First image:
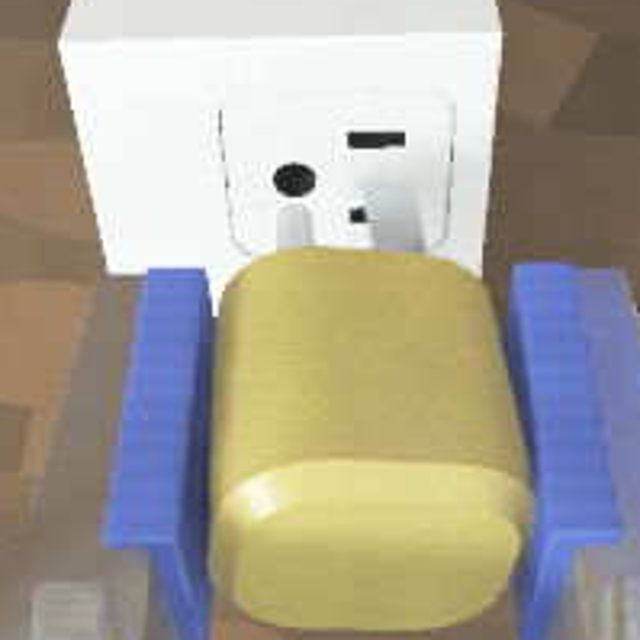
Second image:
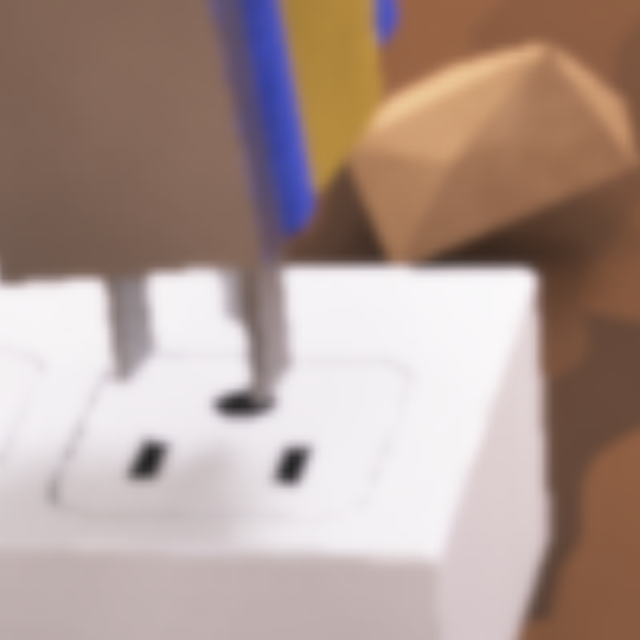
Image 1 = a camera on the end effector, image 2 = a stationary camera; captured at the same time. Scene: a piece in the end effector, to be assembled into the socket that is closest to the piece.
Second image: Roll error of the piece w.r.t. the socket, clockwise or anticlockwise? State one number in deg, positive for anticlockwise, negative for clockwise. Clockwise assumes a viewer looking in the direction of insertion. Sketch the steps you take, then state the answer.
Across its leading end, its midline runs from (149, 340) to (302, 358)
Matched to the socket, that would run from (145, 347) to (306, 351)
So it's rolled about 10° clockwise
Answer: -10

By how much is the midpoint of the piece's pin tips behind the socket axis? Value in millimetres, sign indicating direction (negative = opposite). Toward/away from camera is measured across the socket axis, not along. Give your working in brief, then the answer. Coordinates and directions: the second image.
The second image: leading end at (225, 349), socket at (232, 434)
The first image: leading end at (339, 219), socket at (338, 179)
Let g be the gap along the axis, d the offset away from the second image's camera, and s the offset to the right in the second image
s ≈ 0.0 mm
In the second image it looks 7.4 mm out along the axis: 0.89 g + 0.46 d = 7.4
In the first image it looks 0.0 mm across the axis (right is positive): -0.97 d - 0.23 s = 0.0
Solving: g = 8.3 mm, d = 0.0 mm
Answer: 0.0
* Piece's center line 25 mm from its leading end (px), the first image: (354, 362)
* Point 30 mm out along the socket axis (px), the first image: (342, 341)
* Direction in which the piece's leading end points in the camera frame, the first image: [-0.08, -0.68, 0.73]
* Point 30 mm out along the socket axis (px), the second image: (206, 121)
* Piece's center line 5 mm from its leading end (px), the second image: (220, 298)
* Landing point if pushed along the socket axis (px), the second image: (232, 434)
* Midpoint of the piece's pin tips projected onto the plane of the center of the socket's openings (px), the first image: (338, 179)
